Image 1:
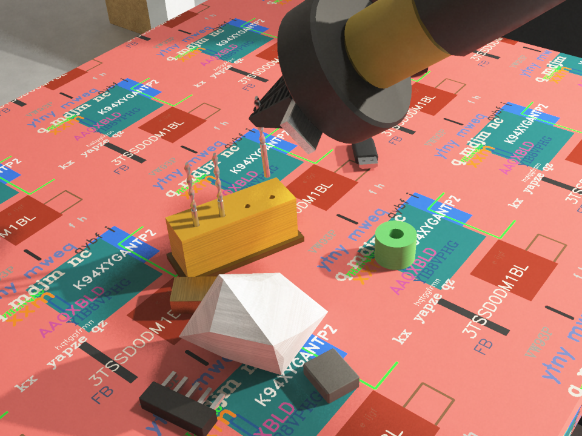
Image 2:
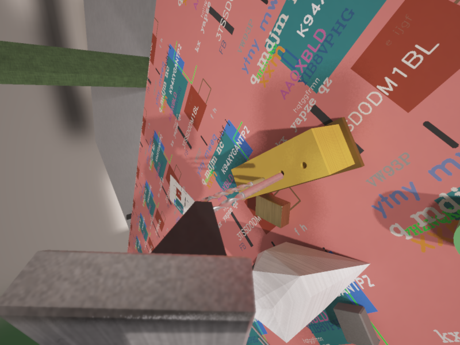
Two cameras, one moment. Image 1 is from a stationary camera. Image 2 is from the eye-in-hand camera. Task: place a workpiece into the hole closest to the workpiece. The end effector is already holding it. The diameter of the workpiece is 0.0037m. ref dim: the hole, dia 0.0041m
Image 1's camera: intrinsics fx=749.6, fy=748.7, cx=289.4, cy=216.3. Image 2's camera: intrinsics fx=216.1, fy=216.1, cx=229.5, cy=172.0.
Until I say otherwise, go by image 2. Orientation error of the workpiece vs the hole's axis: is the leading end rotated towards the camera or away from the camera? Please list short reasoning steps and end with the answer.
Leading end at [281, 175]
30 mm back along its center line: [238, 197]
If it were straight, that would be at [240, 189]
The difference has a component of 3.9 px away from the camera
At about 1.31 px/mm, that's 3.9 / 1.31 = 3.0 mm
Its back end leans asin(3.0 / 30) = 6° that way, so its leading end points towards the camera
So: towards

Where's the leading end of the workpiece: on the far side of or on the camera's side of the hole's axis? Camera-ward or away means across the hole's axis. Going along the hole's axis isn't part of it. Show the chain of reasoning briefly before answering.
Image 2: leading end at [281, 175], hole at [303, 165]
Image 1: leading end at [267, 176], hole at [271, 197]
Let g be the gap along the axis, d the offset away from image 2's camera, and s the offset downward in image 2
s ≈ 1.3 mm
In image 2 it looks 12.7 mm out along the axis: 0.57 g + 0.82 d - 0.01 s = 12.7
In image 1 it looks 13.3 mm out along the axis: 0.79 g - 0.26 d - 0.56 s = 13.3
Solving: g = 18.6 mm, d = 2.6 mm
So: far side

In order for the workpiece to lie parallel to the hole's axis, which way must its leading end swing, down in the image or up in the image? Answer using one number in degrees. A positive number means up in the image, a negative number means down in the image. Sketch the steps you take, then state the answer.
Leading end at [281, 175]
30 mm back along its center line: [238, 197]
If it were straight, that would be at [240, 189]
The difference has a component of 6.8 px down in the image
At about 2.16 px/mm, that's 6.8 / 2.16 = 3.1 mm
Its back end leans asin(3.1 / 30) = 6° that way, so its leading end points up in the image
So: -6

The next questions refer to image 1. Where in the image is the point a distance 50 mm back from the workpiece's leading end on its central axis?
[258, 114]

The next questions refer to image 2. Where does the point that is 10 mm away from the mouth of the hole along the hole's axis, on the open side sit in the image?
[293, 168]

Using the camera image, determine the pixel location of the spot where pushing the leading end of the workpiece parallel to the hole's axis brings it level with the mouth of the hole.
[300, 168]

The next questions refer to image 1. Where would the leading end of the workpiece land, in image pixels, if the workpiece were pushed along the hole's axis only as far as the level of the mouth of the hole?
[269, 199]

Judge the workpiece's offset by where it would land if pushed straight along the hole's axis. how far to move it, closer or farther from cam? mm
farther, 2.3 mm

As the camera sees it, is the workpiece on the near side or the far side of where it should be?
the near side
